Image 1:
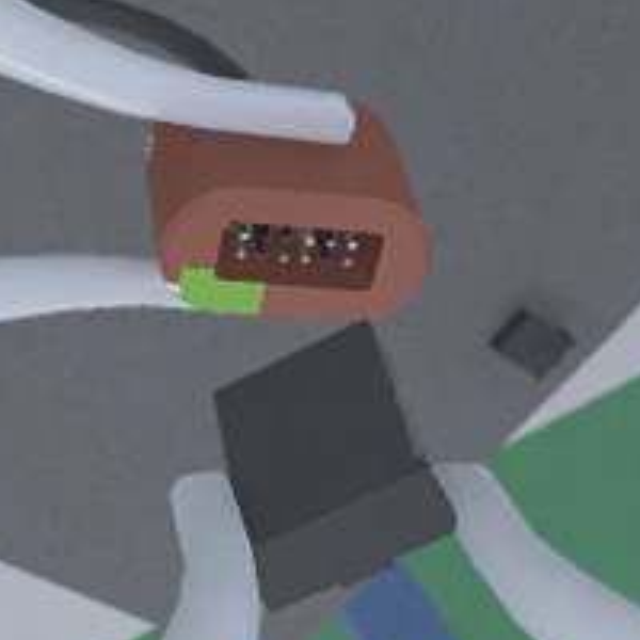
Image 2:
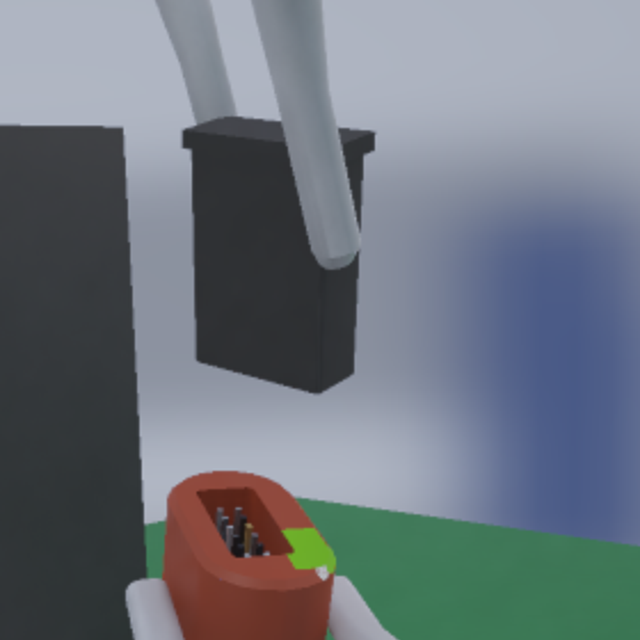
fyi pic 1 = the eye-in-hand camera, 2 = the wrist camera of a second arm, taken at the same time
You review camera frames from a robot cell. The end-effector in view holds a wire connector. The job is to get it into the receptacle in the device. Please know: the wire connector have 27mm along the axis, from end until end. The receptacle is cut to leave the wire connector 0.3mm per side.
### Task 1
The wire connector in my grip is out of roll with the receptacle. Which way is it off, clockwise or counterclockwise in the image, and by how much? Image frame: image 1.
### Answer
Counterclockwise, by 36°.
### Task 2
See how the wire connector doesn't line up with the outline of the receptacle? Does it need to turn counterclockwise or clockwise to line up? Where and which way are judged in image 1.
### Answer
clockwise
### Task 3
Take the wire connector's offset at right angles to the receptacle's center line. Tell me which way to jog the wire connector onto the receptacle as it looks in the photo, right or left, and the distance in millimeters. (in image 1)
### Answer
Right, 2.6 millimeters
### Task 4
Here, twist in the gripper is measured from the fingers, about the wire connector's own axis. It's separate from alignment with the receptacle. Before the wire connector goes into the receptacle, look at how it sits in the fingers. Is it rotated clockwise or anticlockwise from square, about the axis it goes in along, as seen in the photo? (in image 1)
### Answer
It's rotated anticlockwise from square.
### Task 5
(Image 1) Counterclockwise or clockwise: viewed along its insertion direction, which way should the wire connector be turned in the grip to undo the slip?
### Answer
It should be turned clockwise in the grip.
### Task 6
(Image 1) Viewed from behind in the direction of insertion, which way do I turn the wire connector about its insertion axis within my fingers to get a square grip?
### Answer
Clockwise
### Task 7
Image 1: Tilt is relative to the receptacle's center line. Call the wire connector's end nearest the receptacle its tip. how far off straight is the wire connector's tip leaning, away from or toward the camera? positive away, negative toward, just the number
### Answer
+5°
